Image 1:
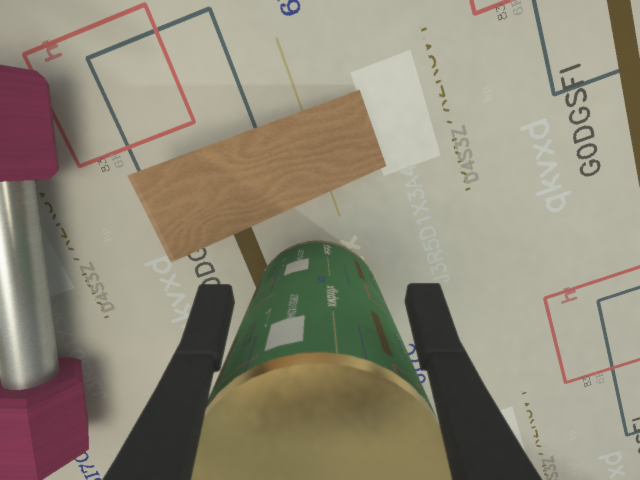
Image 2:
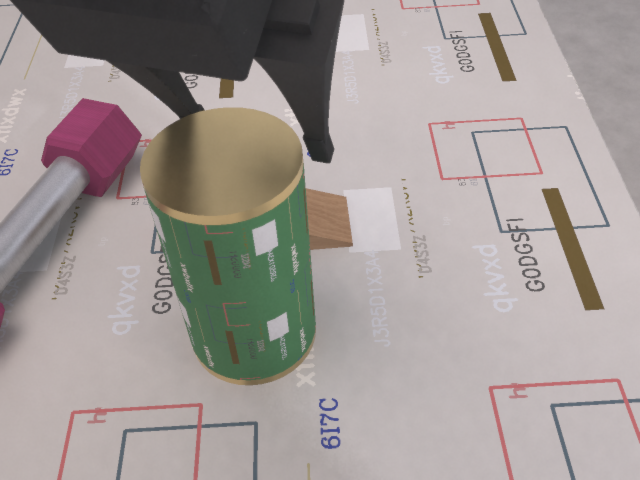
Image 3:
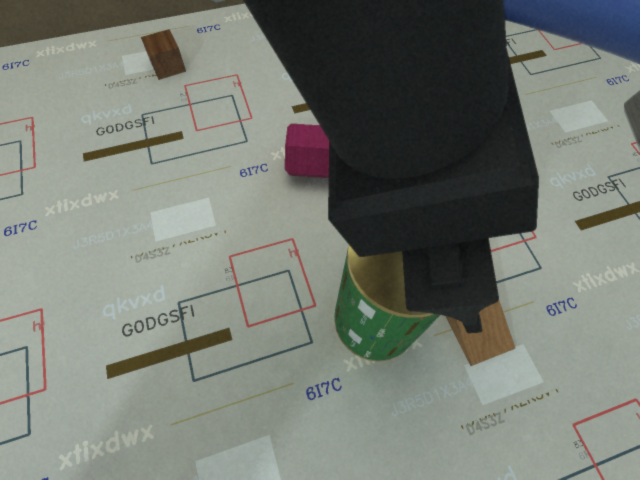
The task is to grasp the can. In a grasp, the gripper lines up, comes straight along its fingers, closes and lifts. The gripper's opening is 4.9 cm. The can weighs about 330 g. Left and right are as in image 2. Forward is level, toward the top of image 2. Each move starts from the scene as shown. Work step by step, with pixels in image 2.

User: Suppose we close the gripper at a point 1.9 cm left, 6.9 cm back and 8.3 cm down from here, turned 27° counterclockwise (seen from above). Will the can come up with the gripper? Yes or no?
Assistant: Open fingertips: (183, 376) and (283, 360)
Their height above the table: 1.4 cm
Way in: a finger hits the can at (283, 349).
Answer: No

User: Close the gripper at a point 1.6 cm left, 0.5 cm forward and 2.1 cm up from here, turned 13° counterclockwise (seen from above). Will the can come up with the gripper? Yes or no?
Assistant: Open fingertips: (170, 101) and (278, 102)
Their height above the table: 11.7 cm
Way in: clear.
Between the pads: nothing. They close 0.4 cm to the side of it.
Answer: No
